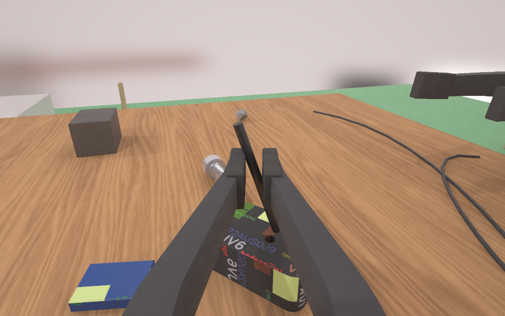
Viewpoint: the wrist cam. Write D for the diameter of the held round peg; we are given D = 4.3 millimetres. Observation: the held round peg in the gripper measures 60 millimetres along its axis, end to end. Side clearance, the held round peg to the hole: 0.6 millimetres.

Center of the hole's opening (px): (270, 238)
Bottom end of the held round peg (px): (277, 231)
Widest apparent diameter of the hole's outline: 11 px
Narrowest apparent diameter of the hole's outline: 7 px
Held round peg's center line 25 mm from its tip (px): (262, 191)
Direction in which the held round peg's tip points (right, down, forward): [0.31, 0.86, 0.40]
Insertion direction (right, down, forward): [0.00, 0.91, 0.41]
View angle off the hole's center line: 51 deg
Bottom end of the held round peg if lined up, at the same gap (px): (270, 229)
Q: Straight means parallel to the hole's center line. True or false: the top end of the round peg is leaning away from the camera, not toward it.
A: False
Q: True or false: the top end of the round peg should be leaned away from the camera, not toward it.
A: True
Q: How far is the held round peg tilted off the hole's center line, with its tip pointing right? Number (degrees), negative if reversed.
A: 18
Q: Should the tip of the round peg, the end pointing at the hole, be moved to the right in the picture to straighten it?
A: No
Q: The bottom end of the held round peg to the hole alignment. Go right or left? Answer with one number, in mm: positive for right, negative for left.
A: -3.3
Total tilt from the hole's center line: 18 deg
